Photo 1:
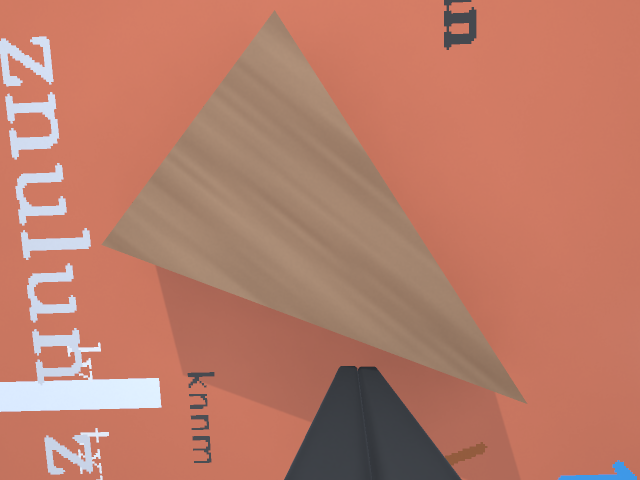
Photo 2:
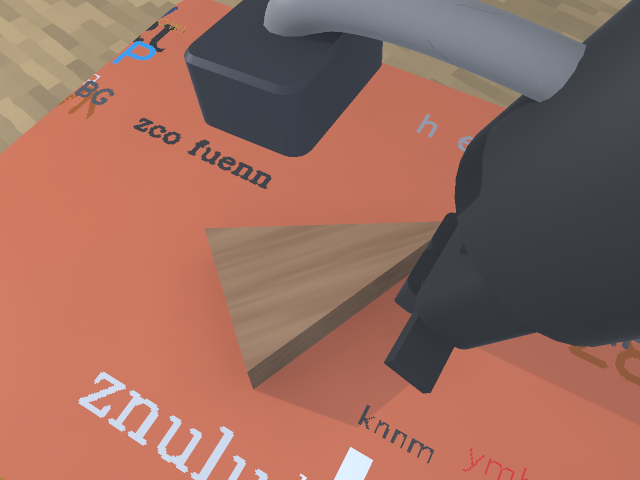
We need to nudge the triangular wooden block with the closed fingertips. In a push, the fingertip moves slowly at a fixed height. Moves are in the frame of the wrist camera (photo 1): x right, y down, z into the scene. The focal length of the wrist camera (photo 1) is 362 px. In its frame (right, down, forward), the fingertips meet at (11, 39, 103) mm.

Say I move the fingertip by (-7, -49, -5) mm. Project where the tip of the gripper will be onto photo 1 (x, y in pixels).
(334, 201)

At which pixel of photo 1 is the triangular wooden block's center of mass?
(306, 223)

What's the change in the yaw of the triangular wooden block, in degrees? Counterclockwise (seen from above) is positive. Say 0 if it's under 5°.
28
